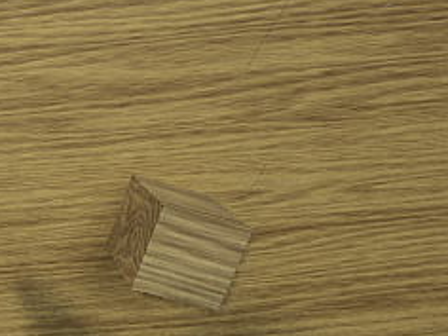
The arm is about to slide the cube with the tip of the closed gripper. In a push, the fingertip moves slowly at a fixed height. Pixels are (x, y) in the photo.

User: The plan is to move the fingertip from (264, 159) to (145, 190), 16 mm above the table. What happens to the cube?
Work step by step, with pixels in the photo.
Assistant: In the photo, it goes mostly left.
The center of mass is at (172, 238).
The push's line passes above the center of mass.
Pushing left, above the center of mass, turns it counterclockwise.
Answer: It slides, and turns counterclockwise by about 15° (seen from above).
